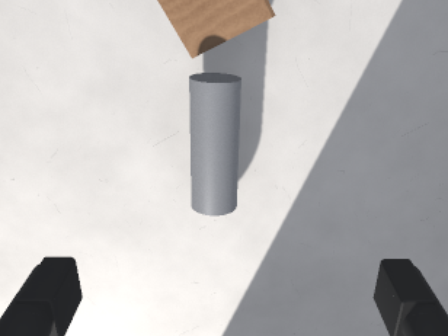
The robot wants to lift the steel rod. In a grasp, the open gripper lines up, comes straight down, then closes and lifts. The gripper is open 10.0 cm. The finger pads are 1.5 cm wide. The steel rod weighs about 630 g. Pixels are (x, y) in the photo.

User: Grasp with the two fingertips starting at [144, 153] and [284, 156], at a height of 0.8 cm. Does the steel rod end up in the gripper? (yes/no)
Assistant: yes
